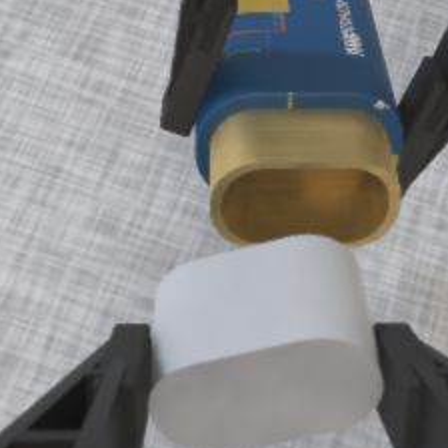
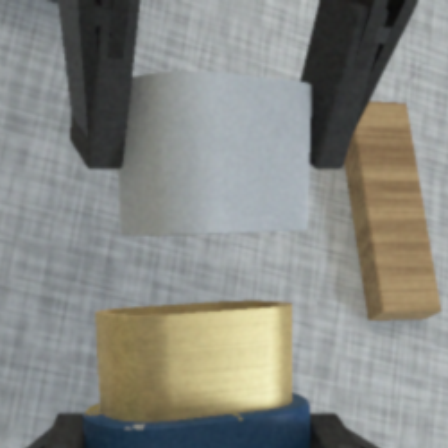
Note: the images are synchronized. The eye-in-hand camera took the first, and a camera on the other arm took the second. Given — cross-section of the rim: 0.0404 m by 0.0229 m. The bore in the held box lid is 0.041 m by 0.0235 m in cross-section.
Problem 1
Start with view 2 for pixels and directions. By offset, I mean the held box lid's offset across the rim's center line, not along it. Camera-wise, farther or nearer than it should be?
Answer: Farther

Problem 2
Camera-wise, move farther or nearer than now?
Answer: Nearer

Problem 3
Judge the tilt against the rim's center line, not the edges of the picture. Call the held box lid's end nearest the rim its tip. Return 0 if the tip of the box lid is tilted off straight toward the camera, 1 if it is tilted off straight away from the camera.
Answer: 1

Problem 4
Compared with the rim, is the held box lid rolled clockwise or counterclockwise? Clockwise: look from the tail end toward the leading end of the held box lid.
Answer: Counterclockwise

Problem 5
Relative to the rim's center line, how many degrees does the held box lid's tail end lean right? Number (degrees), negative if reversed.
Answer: 0.9

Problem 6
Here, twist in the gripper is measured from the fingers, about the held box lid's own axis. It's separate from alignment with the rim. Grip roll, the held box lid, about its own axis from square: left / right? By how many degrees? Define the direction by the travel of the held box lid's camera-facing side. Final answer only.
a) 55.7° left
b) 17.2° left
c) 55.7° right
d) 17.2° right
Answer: d

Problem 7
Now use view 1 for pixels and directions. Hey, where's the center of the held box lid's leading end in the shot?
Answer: [258, 294]

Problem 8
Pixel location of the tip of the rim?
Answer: [305, 207]

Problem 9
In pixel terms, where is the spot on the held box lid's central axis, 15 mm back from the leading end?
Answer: [261, 345]

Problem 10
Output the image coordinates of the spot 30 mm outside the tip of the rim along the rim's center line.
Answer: [316, 308]

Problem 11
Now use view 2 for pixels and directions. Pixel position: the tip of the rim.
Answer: [194, 307]

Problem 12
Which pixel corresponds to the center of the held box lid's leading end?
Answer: [216, 232]

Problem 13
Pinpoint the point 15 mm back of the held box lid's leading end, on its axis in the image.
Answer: [215, 158]

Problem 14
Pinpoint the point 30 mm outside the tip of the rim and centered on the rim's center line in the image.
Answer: [190, 151]

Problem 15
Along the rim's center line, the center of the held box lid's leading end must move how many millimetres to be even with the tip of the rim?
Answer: 14.9 mm

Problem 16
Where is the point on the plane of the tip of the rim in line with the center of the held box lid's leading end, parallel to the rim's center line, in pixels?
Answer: [217, 301]

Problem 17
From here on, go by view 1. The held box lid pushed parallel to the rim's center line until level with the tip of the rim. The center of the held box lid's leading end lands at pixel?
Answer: [256, 247]

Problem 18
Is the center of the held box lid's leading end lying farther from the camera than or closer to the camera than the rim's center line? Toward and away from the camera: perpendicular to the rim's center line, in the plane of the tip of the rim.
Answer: Farther

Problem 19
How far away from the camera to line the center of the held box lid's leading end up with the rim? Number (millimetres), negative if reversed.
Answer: -9.8

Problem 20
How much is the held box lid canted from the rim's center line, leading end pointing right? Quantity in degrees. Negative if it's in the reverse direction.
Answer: -0.4
